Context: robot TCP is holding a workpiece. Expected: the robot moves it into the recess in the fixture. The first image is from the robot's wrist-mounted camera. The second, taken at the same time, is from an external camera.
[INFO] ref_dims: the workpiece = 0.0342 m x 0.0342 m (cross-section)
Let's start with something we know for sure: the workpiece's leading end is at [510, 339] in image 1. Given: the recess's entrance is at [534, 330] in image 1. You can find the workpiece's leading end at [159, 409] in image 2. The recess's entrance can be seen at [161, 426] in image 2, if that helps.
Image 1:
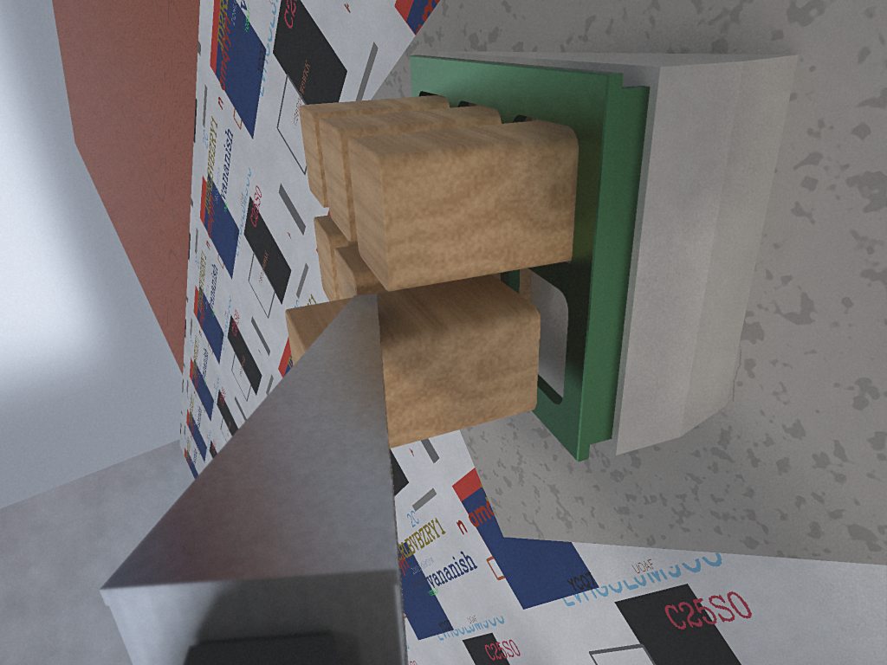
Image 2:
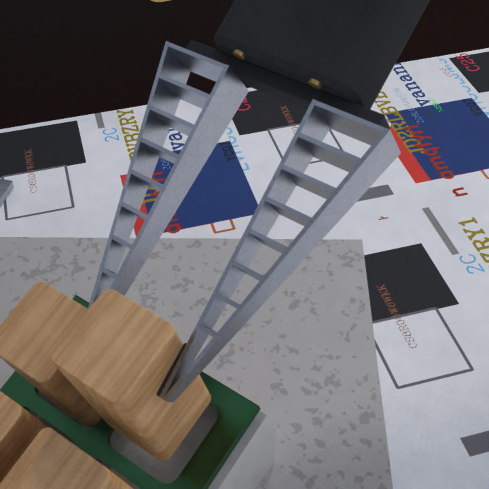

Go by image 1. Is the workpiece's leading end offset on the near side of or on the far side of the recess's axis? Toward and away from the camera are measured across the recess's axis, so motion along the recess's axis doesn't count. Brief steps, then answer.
Image 1: leading end at [510, 339], recess at [534, 330]
Image 2: leading end at [159, 409], recess at [161, 426]
Let g be the gap along the axis, d the offset away from image 1's camera, and s the offset downward in image 1
s ≈ 1.2 mm
In image 1 it looks 7.8 mm out along the axis: 0.9 g + 0.43 d = 7.8
In image 2 it looks 6.0 mm out along the axis: 0.41 g - 0.62 d - 0.67 s = 6.0
Solving: g = 10.6 mm, d = -4.0 mm
Answer: Near side
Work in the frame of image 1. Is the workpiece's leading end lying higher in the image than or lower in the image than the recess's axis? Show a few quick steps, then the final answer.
Leading end at [510, 339], recess at [534, 330]
Gap along the axis ≈ 10.5 mm
Pushed straight in, it lands at [540, 332]
Its miss has a component of 3.8 px toward the bottom of the picture
Scale that way ≈ 3.16 px/mm
Offset = 3.8 / 3.16 = 1.2 mm
Answer: Lower
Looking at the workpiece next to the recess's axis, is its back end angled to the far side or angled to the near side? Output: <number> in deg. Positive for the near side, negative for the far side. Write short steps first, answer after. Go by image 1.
Leading end at [510, 339]
30 mm back along its center line: [419, 359]
If it were straight, that would be at [418, 358]
The difference has a component of 1.1 px to the near side
At about 0.86 px/mm, that's 1.1 / 0.86 = 1.3 mm
Its back end leans asin(1.3 / 30) = 2° that way, so its leading end points to the far side
Answer: 2
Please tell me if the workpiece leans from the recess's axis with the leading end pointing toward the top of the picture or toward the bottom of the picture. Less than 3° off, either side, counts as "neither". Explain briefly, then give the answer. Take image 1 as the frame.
Leading end at [510, 339]
30 mm back along its center line: [419, 359]
If it were straight, that would be at [418, 358]
The difference has a component of 1.5 px toward the bottom of the picture
At about 3.42 px/mm, that's 1.5 / 3.42 = 0.4 mm
Its back end leans asin(0.4 / 30) = 1° that way, so its leading end points toward the top of the picture
Answer: neither
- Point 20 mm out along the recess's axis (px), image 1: [477, 342]
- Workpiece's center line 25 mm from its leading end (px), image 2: [142, 385]
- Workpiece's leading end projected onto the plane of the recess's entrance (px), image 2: [165, 417]
